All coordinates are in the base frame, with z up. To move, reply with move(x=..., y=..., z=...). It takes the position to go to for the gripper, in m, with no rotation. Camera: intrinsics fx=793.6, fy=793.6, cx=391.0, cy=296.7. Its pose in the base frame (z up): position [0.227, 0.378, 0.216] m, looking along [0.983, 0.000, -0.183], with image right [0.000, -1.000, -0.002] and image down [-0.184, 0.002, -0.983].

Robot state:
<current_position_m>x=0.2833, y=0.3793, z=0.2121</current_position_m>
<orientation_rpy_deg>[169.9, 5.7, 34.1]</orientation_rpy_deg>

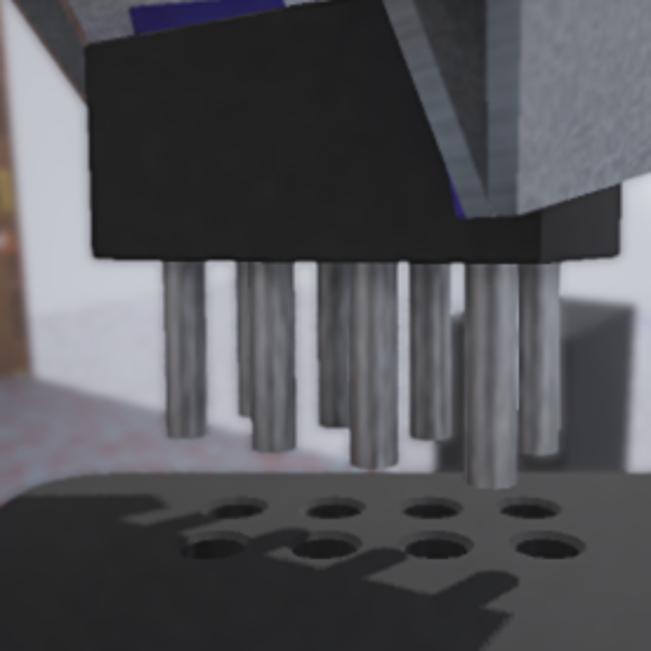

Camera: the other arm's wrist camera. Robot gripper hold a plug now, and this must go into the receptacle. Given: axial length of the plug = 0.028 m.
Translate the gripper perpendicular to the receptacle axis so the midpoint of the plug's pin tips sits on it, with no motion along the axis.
move(x=0.2876, y=0.3775, z=0.2116)
